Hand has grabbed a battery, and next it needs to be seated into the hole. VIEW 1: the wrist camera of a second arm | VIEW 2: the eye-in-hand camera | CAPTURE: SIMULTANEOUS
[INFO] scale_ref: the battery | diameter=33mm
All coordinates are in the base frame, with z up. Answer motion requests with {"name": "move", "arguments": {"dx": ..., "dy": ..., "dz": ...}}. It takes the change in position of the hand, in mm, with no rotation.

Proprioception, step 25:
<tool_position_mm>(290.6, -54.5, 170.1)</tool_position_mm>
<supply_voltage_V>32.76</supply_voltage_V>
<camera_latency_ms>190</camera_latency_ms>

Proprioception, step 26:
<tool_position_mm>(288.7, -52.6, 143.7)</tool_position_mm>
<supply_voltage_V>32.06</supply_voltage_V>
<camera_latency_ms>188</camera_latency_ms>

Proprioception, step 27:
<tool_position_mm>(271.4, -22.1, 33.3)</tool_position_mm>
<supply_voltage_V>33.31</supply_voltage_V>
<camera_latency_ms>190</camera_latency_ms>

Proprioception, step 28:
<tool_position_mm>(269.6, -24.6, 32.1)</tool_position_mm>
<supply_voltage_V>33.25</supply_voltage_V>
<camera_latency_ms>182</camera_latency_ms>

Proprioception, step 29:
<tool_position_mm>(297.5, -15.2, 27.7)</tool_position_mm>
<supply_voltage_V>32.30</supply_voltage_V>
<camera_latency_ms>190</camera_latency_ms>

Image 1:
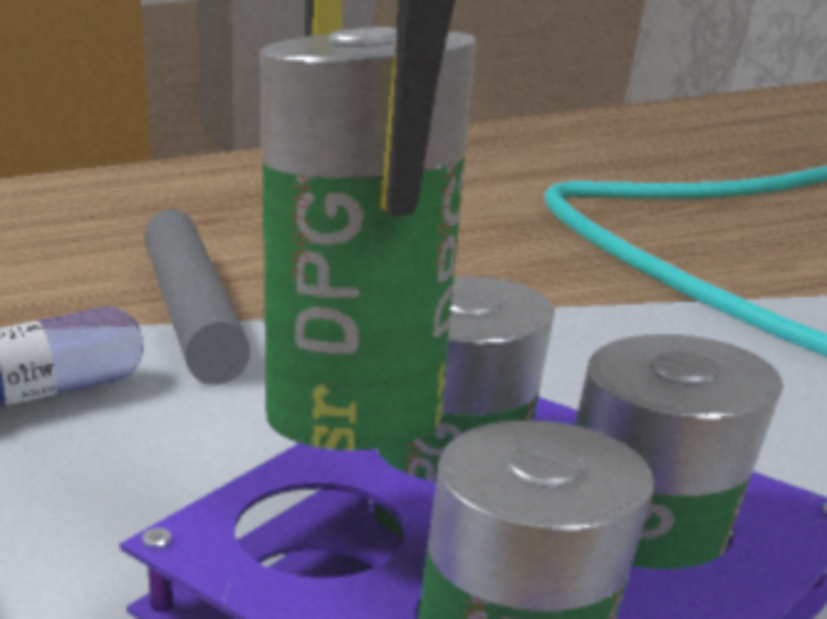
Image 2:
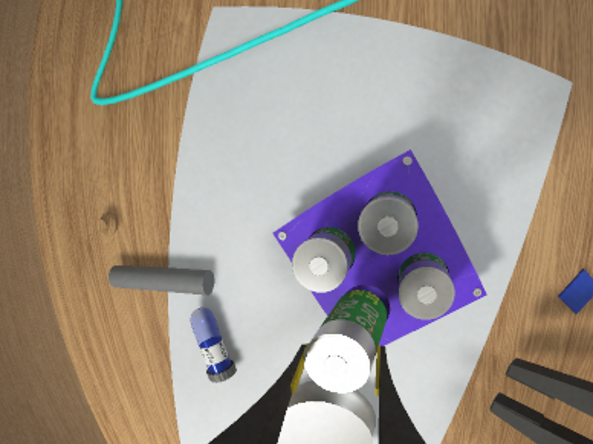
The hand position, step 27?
(271.4, -22.1, 33.3)
